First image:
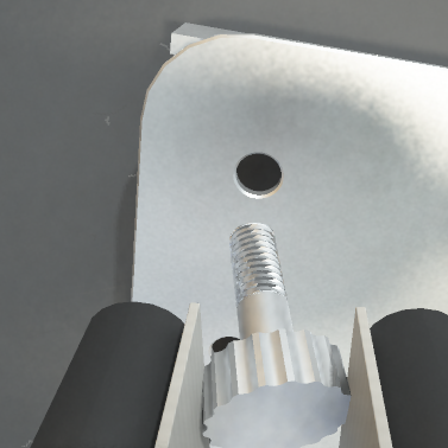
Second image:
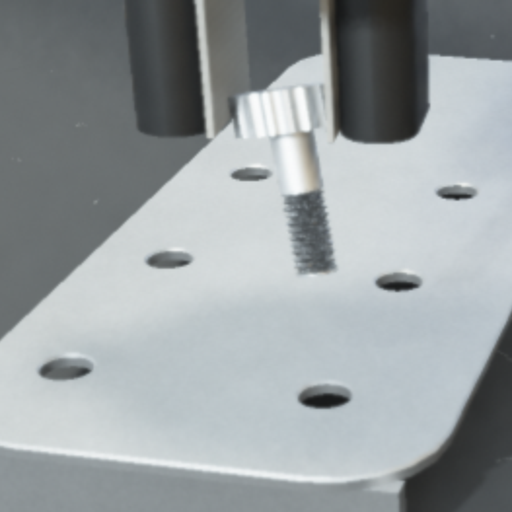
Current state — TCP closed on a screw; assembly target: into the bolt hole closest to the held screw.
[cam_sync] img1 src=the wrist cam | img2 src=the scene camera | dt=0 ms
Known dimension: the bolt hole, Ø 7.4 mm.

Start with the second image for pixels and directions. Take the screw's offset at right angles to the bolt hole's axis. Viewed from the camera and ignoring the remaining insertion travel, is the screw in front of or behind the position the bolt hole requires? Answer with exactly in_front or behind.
behind
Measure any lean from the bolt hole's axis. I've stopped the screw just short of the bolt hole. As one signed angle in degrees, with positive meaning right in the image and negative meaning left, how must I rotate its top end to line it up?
7°
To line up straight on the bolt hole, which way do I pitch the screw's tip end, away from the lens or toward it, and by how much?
Away from the lens, 17°
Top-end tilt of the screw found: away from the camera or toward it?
The top end is tilted 17° away from the camera.
